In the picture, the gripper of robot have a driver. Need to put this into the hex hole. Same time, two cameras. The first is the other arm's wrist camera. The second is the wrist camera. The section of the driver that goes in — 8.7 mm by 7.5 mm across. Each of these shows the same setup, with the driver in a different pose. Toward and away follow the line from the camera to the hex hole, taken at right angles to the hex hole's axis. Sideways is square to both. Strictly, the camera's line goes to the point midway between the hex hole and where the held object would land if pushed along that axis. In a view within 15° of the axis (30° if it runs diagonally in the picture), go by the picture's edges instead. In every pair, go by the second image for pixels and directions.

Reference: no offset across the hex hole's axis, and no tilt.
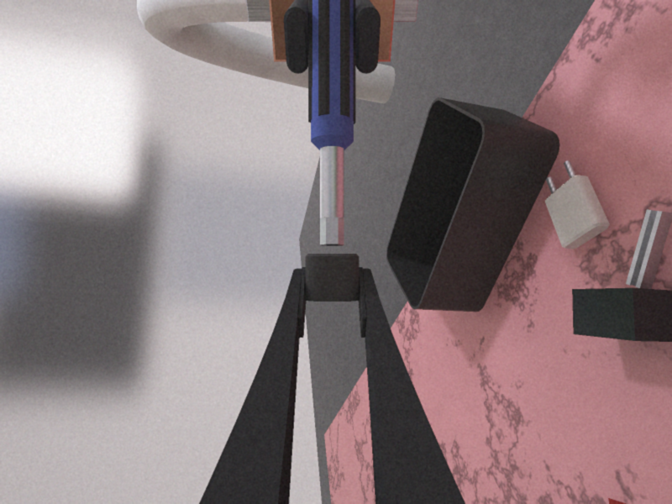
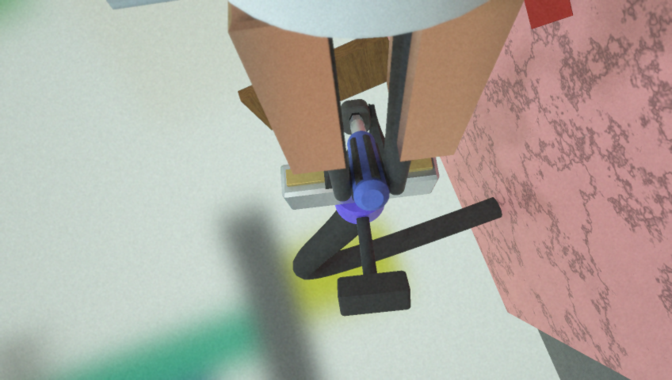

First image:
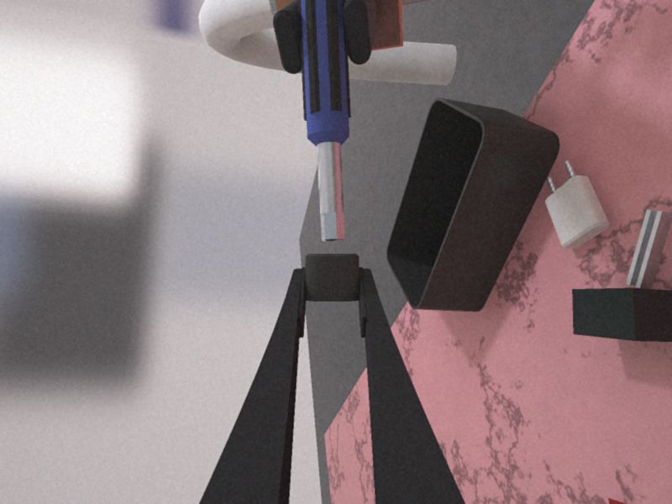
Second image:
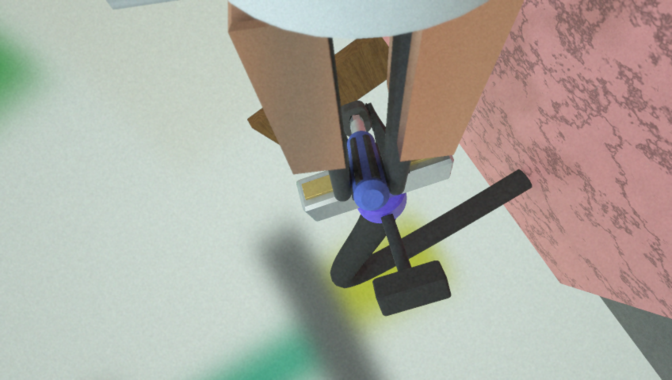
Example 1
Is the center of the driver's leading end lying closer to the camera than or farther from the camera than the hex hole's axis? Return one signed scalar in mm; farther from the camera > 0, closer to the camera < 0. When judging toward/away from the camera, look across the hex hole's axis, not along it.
-1.7
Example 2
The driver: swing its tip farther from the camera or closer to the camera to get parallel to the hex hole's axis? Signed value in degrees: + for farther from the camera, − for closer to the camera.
1
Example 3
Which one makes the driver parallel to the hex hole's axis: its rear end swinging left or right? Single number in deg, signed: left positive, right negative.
-3
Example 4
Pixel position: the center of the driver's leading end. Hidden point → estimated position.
x=356, y=120
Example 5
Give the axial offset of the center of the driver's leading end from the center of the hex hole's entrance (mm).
4.9

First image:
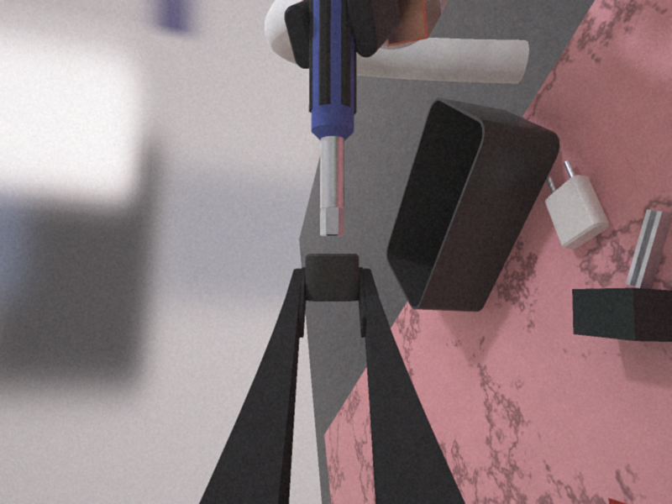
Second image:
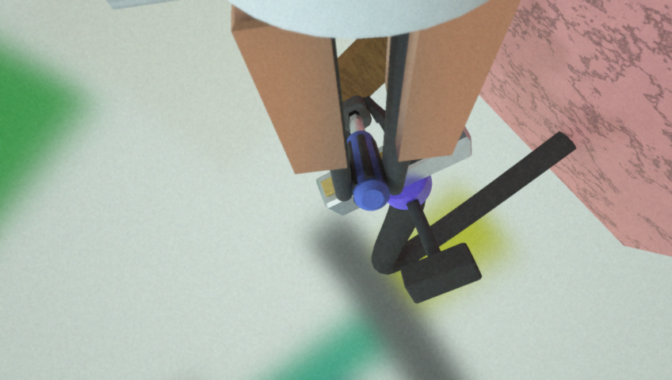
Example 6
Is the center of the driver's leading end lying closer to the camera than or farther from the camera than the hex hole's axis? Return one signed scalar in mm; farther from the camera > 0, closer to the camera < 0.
0.0
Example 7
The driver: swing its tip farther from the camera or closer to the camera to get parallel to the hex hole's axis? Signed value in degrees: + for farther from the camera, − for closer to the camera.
0
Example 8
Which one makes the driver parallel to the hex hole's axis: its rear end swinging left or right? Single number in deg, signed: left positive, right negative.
0
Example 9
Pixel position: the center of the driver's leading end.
x=355, y=119
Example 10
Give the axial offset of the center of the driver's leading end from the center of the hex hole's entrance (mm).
6.4

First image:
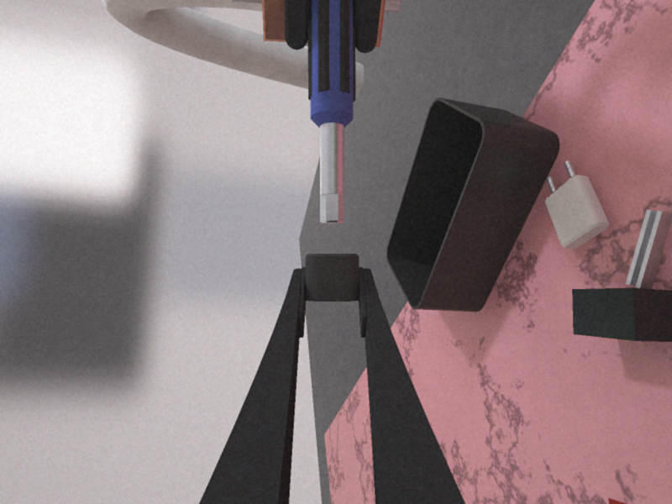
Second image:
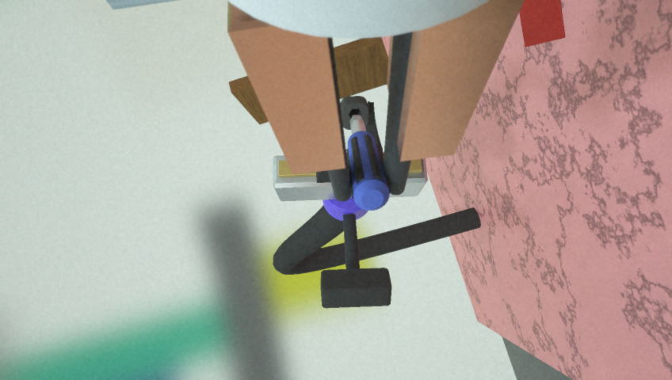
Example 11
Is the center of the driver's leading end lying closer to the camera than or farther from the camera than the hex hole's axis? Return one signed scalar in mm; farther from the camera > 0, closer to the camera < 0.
0.1
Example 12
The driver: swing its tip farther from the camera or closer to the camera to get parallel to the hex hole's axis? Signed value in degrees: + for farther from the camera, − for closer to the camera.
0
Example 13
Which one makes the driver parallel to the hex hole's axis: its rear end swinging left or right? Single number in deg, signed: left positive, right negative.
0
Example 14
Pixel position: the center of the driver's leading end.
x=356, y=120
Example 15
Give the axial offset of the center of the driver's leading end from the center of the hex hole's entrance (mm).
11.2
